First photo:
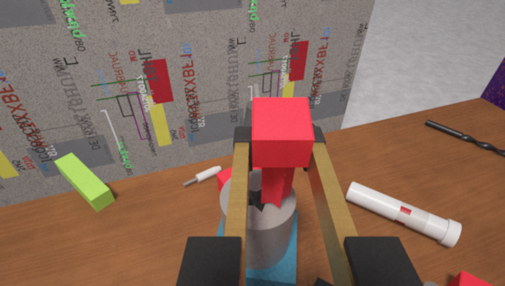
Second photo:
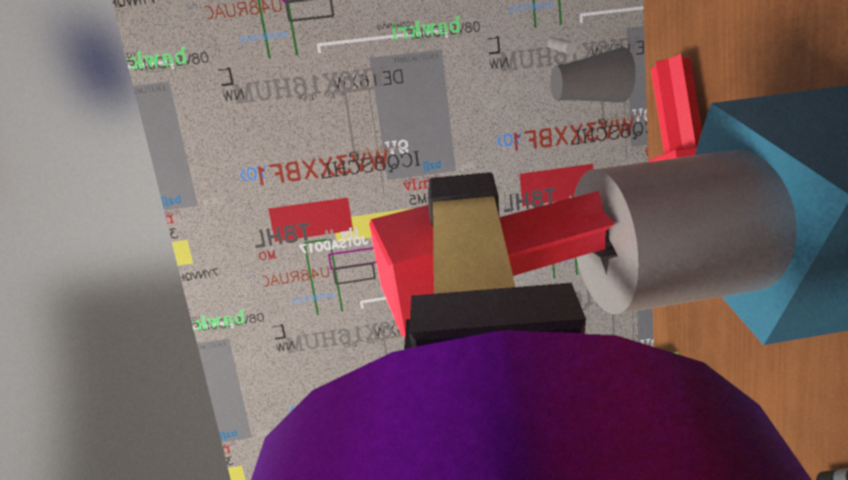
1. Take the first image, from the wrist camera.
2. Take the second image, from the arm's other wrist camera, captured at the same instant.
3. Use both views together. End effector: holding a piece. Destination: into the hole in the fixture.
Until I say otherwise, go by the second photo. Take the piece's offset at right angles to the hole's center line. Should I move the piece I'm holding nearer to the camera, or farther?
I should move it farther.
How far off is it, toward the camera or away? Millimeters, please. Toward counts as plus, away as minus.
+5.0 mm
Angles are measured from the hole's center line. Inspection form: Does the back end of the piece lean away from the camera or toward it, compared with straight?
The back end leans 8° toward the camera.
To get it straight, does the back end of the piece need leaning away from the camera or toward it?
Away from the camera
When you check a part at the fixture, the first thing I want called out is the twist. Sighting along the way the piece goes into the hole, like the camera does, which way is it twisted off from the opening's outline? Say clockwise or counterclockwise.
counterclockwise
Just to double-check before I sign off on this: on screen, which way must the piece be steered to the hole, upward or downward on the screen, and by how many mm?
Downward, 9.1 mm
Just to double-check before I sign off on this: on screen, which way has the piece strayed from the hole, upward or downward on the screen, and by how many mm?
Upward, 9.1 mm
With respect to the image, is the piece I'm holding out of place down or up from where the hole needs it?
up
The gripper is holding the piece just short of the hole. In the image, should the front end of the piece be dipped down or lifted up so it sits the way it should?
down
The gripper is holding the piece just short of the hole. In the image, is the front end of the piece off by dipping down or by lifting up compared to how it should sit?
up
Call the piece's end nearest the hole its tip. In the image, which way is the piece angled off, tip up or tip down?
Tip up
